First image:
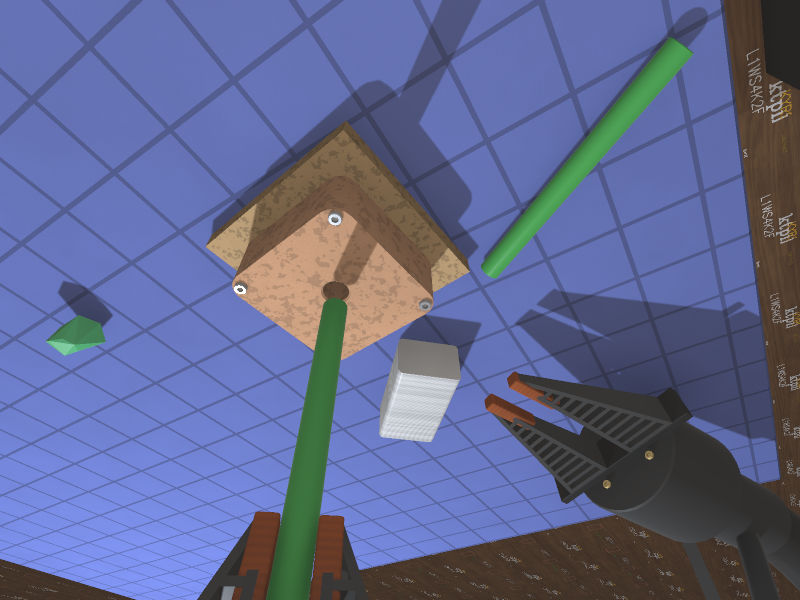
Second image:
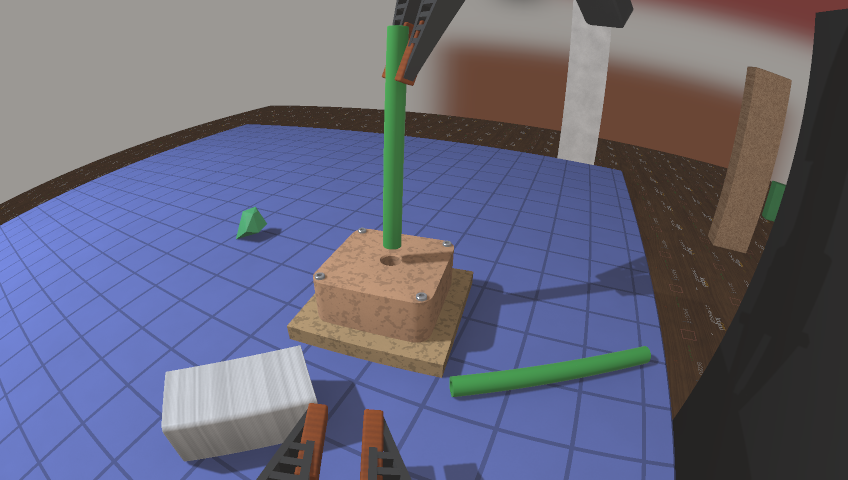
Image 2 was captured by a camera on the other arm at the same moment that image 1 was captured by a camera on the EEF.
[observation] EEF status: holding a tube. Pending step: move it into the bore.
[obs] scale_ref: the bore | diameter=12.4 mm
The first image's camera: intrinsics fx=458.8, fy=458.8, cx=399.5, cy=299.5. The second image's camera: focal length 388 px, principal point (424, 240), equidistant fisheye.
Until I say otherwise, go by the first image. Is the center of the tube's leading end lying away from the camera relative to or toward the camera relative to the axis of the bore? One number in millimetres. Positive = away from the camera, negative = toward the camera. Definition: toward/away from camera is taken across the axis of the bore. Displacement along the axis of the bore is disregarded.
-0.5

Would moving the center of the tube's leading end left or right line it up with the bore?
left

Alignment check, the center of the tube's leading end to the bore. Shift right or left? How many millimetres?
0.8 mm left

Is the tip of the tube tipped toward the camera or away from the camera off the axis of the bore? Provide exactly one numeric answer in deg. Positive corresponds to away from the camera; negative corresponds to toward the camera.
1

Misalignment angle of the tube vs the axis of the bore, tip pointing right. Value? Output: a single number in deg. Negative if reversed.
0

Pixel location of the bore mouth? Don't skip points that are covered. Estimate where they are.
(335, 292)

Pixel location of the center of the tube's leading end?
(335, 307)

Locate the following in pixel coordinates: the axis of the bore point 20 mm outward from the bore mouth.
(331, 322)

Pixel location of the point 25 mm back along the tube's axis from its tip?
(328, 347)

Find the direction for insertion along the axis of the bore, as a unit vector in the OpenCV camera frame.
[0.00, -0.67, 0.74]

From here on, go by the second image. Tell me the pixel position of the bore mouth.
(391, 259)

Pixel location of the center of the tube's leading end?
(392, 245)

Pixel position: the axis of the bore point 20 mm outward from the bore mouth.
(390, 230)

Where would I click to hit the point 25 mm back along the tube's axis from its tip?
(392, 206)

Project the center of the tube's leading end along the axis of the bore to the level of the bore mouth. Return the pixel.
(392, 260)

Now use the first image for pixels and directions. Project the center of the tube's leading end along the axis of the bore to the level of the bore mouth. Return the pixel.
(337, 292)

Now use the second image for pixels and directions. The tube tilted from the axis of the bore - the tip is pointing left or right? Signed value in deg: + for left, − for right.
1

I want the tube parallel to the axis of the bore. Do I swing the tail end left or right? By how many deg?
1 degree left
